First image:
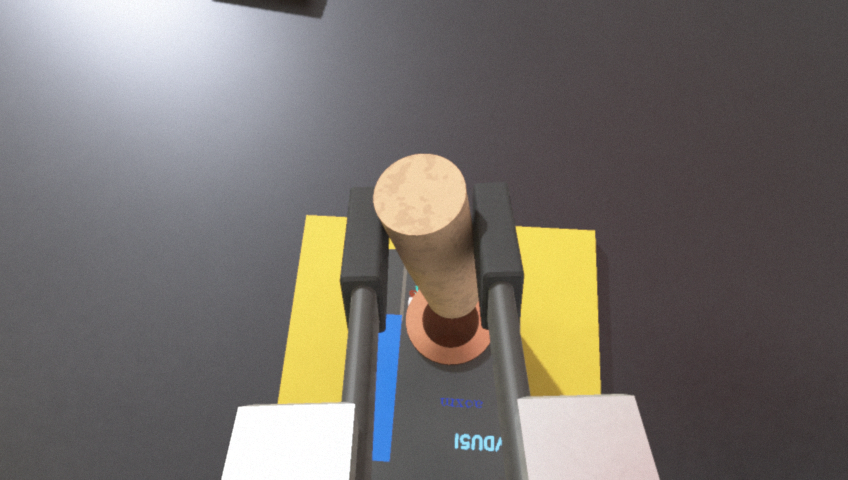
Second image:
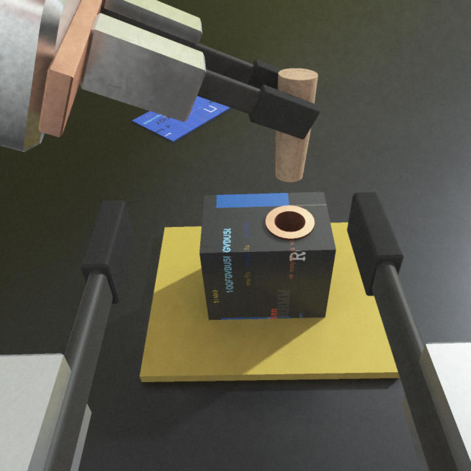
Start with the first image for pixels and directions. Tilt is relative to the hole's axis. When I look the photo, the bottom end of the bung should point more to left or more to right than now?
left
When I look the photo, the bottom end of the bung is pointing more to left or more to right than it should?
right
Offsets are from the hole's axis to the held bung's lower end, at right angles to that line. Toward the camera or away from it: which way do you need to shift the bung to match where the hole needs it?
Away
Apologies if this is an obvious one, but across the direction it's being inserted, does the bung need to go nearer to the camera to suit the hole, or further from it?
further
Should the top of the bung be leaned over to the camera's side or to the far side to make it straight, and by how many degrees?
To the camera's side, 3 degrees.
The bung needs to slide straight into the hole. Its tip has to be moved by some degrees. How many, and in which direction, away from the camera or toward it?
3 degrees, away from the camera.
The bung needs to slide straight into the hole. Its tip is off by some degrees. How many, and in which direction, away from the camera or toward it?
3 degrees, toward the camera.
